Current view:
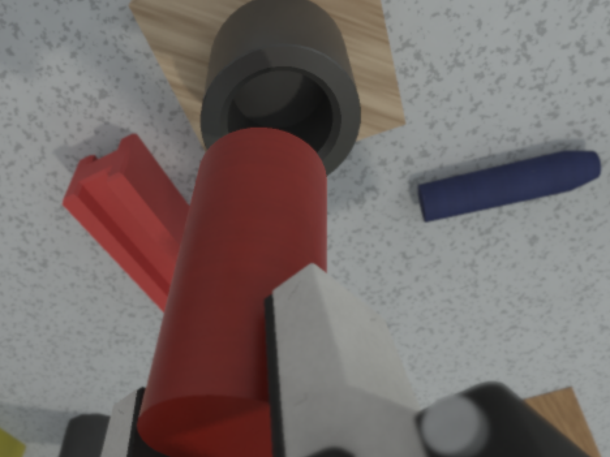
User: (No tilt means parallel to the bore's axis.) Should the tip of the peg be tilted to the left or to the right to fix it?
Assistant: The tip should be tilted to the left.
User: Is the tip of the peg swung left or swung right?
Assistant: It's swung right.
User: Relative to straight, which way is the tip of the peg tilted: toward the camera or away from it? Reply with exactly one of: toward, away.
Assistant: toward
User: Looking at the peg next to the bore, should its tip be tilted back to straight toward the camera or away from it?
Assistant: Its tip should be tilted back away from the camera.
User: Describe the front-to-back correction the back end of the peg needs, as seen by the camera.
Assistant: Leaning toward the camera
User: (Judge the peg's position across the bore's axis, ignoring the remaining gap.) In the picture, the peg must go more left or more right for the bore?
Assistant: More right
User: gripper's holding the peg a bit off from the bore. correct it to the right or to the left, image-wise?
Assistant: to the right
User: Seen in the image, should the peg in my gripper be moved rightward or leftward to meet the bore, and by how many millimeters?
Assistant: Rightward, 4.7 mm
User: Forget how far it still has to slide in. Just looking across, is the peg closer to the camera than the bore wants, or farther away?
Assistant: closer
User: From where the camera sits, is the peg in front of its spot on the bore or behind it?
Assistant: in front
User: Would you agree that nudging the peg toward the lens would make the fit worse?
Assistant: Yes
